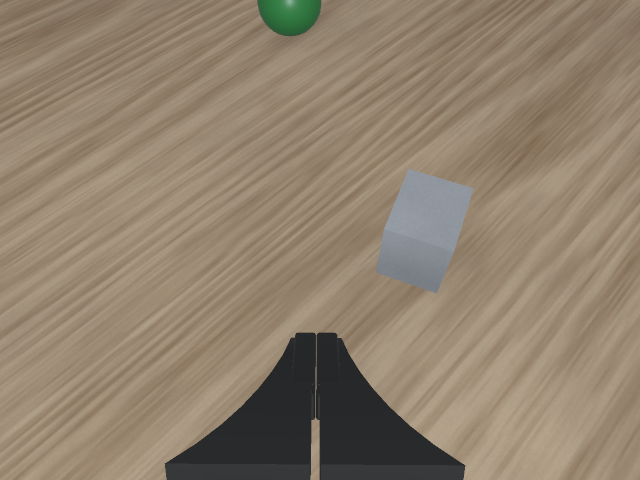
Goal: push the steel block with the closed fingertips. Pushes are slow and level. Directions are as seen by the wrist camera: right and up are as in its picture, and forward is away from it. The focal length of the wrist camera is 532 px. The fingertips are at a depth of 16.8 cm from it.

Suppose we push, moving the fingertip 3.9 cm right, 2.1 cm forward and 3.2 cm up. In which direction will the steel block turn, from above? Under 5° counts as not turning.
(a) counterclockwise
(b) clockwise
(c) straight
a
